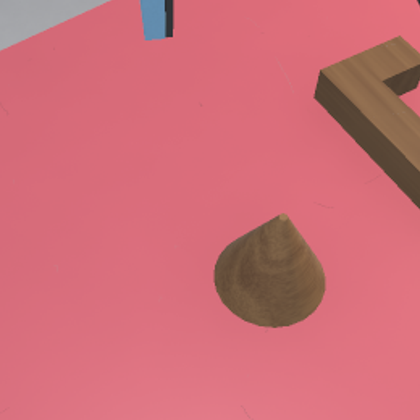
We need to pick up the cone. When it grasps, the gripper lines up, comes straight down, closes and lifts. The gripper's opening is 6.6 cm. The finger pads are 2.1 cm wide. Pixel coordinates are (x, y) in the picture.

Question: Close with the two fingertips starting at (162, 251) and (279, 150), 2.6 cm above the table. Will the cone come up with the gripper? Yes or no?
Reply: No
